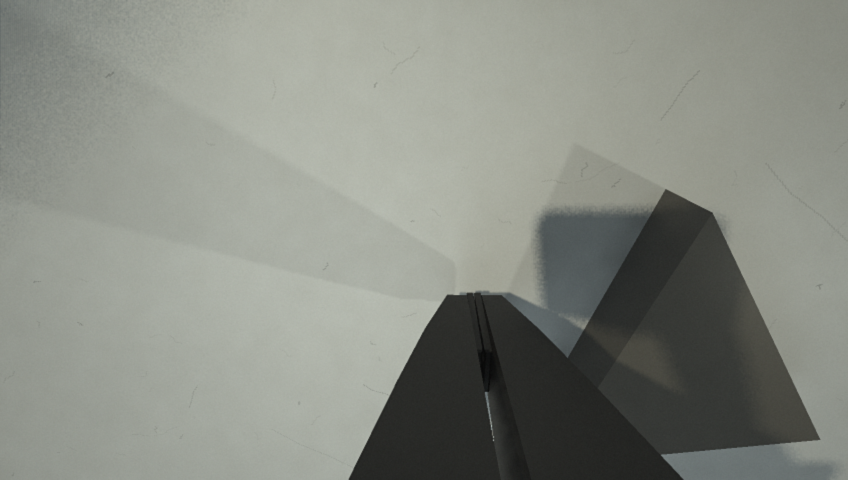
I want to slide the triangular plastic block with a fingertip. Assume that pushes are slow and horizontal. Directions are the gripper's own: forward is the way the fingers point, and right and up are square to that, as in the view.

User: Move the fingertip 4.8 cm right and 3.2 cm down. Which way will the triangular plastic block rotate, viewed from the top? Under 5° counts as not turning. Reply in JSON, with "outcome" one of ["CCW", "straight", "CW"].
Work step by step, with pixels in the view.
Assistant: The push goes from (472, 310) to (639, 407).
In the view, it goes mostly right.
The center of mass is at (669, 365). Projected to the push's height, it's at (665, 361).
The push's line passes below the center of mass.
Pushing right, below the center of mass, turns it counterclockwise.
Answer: {"outcome": "CCW"}
